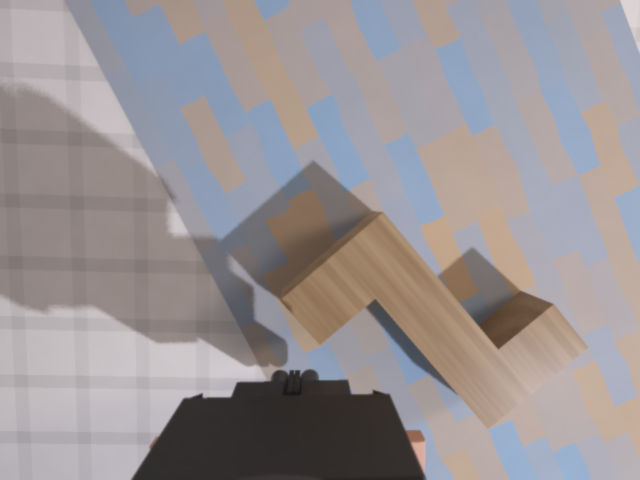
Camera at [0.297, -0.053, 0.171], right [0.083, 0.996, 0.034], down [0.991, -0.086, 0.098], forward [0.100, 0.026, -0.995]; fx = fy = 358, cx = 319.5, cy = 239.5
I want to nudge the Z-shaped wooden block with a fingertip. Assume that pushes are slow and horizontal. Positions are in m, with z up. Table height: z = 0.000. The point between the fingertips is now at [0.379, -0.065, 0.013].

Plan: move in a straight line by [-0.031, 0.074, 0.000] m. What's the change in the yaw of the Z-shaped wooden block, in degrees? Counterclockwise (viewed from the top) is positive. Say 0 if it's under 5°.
0

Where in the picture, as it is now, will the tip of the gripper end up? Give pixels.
[450, 305]

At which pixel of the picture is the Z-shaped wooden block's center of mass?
[428, 315]

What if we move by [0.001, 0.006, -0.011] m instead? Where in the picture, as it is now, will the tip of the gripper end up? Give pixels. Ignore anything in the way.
[308, 375]

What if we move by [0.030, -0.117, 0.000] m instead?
[48, 471]
